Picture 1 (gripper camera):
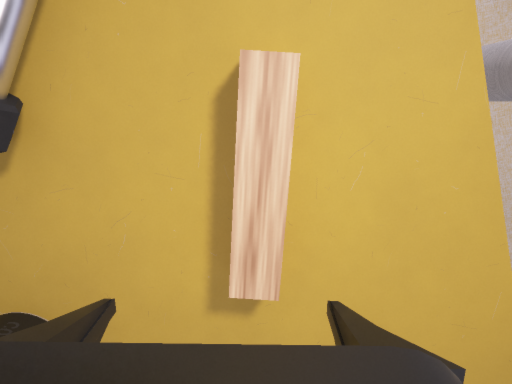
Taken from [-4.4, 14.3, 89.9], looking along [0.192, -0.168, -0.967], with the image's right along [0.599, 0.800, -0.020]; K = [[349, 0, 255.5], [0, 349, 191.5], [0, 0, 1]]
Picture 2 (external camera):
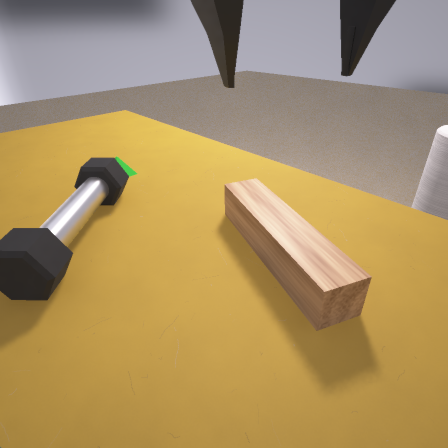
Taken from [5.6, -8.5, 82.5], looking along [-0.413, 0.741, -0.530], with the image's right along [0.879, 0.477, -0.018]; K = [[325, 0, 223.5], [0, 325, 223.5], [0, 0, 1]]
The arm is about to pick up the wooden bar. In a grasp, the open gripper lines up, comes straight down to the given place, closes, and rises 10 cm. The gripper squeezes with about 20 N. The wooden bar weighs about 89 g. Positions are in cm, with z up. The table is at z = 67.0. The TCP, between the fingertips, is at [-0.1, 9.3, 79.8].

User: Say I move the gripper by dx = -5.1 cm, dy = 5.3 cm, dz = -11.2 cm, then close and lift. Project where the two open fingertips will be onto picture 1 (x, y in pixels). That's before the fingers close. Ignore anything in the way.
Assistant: [201, 86] and [319, 86]

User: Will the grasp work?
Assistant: Yes

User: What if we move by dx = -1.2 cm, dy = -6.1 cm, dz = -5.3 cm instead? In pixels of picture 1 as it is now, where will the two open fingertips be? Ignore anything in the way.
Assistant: [52, 291] and [190, 292]

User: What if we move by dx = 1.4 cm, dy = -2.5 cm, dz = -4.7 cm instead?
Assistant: [136, 297] and [281, 299]

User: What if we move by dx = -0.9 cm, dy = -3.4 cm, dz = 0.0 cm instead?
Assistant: [23, 337] and [226, 340]

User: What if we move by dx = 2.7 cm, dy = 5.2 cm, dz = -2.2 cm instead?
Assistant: [287, 250] and [471, 251]

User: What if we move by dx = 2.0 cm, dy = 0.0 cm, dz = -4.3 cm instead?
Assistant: [183, 282] and [334, 283]

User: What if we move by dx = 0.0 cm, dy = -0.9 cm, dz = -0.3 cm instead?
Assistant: [100, 313] and [302, 315]

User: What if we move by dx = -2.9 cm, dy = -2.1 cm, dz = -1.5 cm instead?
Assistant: [35, 255] and [225, 256]
